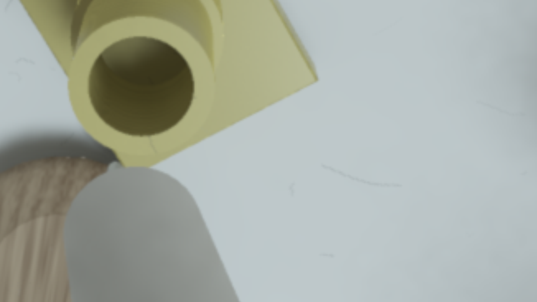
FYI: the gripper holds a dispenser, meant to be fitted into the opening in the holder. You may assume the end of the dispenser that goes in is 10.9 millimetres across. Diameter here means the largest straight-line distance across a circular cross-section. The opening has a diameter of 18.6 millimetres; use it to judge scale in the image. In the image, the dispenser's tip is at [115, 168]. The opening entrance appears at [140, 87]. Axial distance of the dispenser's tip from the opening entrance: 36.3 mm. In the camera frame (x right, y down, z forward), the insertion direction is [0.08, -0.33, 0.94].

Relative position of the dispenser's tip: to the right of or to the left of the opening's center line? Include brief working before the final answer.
Tip at [115, 168], opening at [140, 87]
Gap along the axis ≈ 36.3 mm
Pushed straight in, it lands at [127, 84]
Its miss has a component of 13.4 px left
Scale that way ≈ 5.76 px/mm
Offset = 13.4 / 5.76 = 2.3 mm
So: left
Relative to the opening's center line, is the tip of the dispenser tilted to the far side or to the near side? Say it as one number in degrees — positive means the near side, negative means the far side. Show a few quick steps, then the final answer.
Tip at [115, 168]
30 mm back along its center line: [135, 241]
If it were straight, that would be at [101, 264]
The difference has a component of 25.7 px to the near side
At about 7.08 px/mm, that's 25.7 / 7.08 = 3.6 mm
Its tail end leans asin(3.6 / 30) = 7° that way, so its tip points to the far side
So: -7
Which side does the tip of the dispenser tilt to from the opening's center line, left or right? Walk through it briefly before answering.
Tip at [115, 168]
30 mm back along its center line: [135, 241]
If it were straight, that would be at [101, 264]
The difference has a component of 30.8 px right
At about 7.91 px/mm, that's 30.8 / 7.91 = 3.9 mm
Its tail end leans asin(3.9 / 30) = 7° that way, so its tip points left
So: left
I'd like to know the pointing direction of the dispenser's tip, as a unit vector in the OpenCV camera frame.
[-0.07, -0.23, 0.97]
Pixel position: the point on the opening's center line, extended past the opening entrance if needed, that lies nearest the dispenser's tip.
[130, 171]
